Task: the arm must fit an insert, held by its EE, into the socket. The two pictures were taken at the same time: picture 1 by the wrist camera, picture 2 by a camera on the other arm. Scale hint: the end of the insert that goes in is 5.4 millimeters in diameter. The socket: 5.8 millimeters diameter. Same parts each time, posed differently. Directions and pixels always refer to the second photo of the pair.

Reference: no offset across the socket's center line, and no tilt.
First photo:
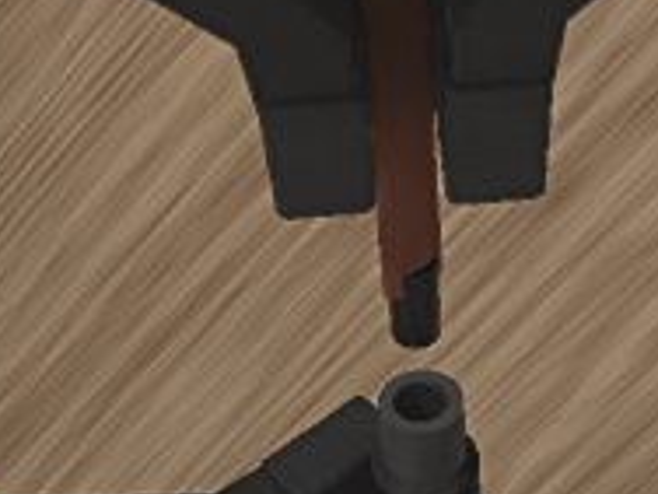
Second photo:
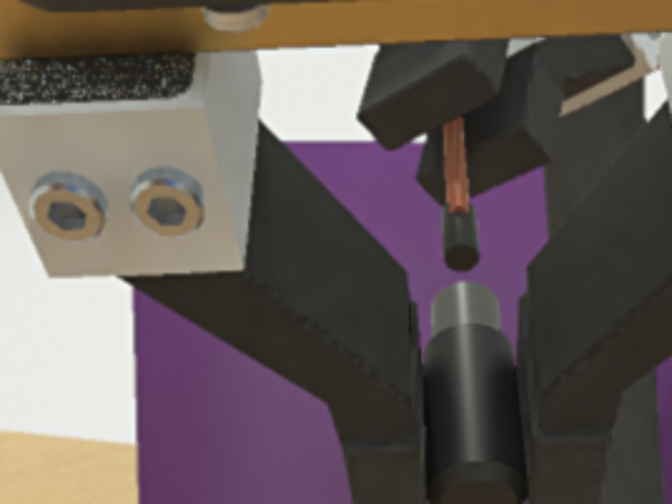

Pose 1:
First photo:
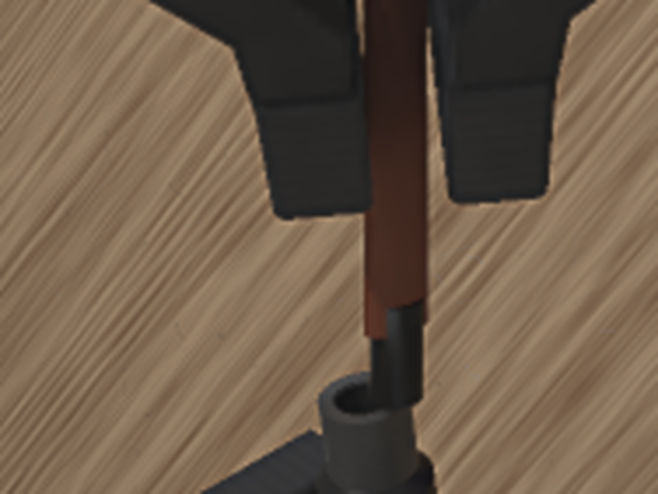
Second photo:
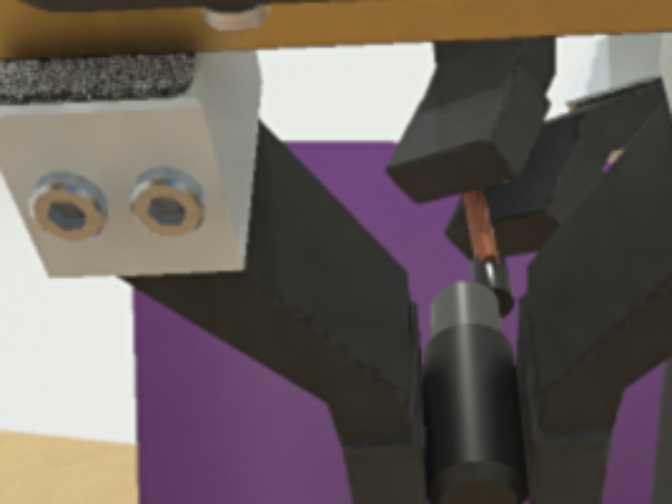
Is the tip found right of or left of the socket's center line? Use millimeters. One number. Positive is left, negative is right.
-4.4

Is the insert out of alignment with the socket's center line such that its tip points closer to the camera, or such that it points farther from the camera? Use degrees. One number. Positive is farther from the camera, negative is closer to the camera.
-10

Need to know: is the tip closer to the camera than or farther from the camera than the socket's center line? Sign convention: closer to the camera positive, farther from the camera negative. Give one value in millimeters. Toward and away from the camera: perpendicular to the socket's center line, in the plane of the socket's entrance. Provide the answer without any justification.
-1.1

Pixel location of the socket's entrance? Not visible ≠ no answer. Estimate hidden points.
(465, 308)

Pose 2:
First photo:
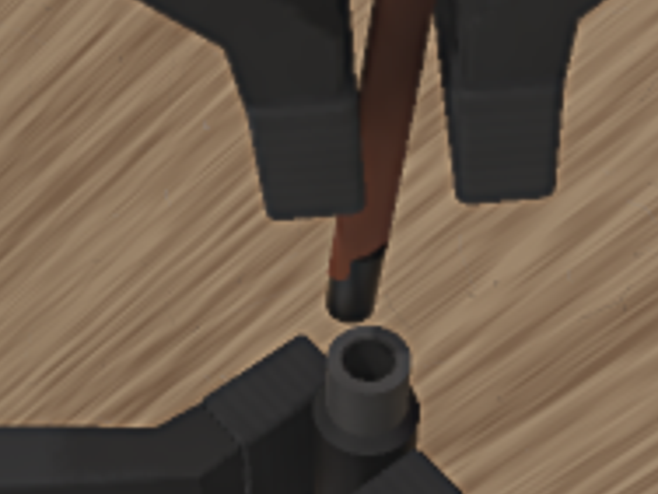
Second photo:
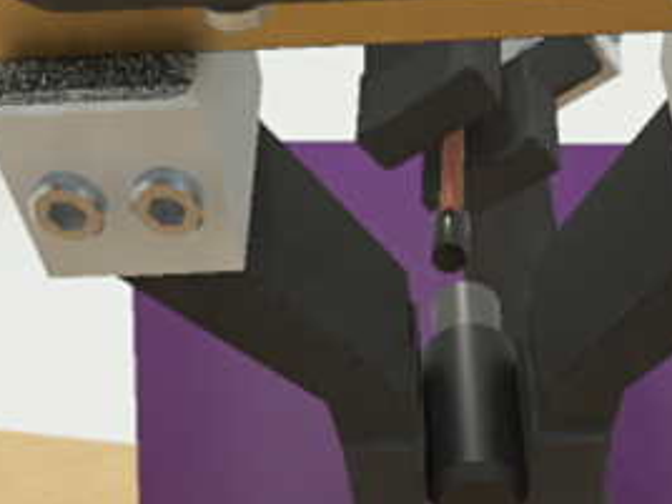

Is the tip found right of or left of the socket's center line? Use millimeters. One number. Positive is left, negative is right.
1.8

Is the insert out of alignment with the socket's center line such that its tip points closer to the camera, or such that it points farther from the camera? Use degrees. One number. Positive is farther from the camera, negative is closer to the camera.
-4

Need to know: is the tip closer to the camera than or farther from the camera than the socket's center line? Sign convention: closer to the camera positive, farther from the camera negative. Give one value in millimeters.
1.6

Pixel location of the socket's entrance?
(465, 308)
